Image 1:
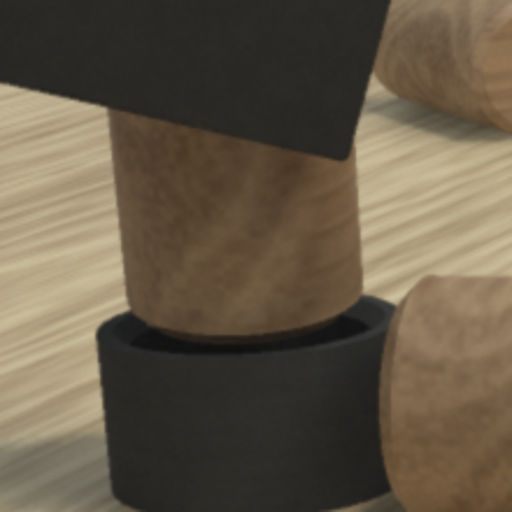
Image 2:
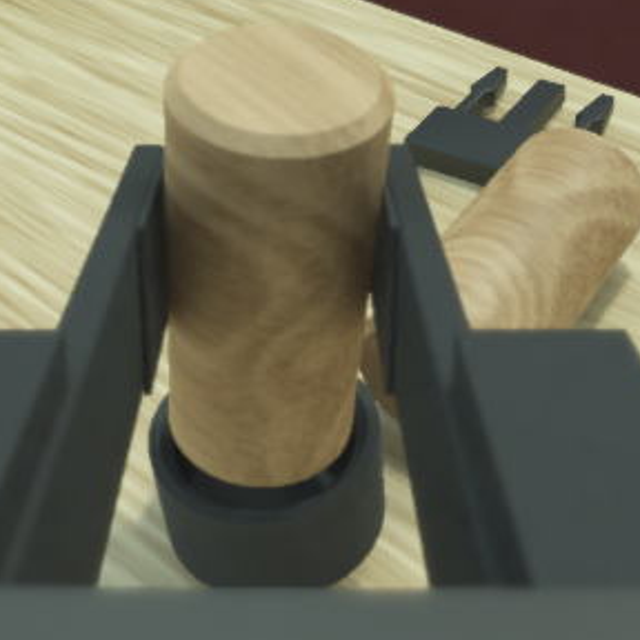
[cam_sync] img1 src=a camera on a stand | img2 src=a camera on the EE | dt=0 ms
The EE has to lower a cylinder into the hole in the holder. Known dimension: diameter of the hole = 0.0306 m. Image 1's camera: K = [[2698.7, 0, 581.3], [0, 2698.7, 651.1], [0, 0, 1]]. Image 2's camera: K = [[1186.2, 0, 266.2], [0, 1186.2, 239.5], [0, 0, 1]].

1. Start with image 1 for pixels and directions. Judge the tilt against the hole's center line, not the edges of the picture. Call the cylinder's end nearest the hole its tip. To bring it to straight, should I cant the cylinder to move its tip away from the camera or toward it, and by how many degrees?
Tip toward the camera, 9°
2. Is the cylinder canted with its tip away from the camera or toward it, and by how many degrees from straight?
Tip away from the camera, 9°
